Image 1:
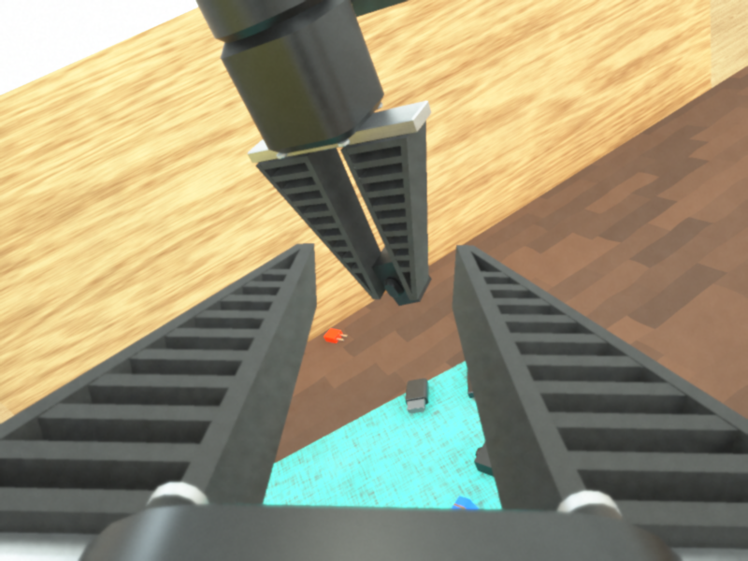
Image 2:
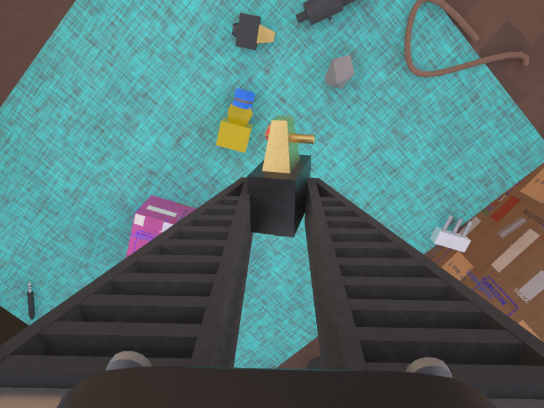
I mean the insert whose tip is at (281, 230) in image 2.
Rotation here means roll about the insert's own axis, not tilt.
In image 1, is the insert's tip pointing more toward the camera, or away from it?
toward
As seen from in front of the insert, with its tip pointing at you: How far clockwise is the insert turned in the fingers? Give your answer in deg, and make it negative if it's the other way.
-13
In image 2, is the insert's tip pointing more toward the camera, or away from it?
away
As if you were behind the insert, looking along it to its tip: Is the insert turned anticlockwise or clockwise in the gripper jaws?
clockwise
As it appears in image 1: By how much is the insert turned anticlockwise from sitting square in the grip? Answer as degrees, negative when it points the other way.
13
